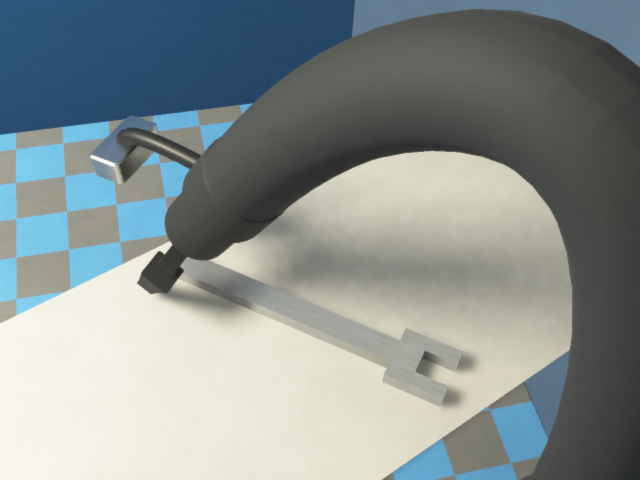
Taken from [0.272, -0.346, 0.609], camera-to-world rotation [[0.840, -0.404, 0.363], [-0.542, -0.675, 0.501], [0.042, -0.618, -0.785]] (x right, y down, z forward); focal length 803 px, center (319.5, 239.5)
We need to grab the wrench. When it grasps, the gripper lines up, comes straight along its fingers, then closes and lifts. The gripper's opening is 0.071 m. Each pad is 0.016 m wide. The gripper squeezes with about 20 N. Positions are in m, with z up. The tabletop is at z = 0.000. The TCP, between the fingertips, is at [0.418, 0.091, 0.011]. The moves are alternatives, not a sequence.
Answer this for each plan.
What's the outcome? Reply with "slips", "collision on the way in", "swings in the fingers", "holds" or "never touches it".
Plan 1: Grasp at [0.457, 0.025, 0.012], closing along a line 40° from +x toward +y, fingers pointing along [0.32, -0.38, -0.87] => swings in the fingers
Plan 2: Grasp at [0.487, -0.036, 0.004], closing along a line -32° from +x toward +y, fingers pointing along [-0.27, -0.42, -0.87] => collision on the way in
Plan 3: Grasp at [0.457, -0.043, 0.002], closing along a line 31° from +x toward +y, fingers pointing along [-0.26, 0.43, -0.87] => collision on the way in
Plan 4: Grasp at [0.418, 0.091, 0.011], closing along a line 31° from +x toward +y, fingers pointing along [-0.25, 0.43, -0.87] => swings in the fingers
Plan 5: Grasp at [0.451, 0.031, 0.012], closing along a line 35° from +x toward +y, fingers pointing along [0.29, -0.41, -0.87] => swings in the fingers
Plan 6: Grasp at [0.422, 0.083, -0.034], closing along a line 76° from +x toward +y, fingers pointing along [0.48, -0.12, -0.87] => collision on the way in
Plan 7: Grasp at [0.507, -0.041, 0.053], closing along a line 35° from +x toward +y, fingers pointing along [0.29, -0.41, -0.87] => never touches it
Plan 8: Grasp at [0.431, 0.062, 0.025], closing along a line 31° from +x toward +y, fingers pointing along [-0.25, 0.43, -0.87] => never touches it
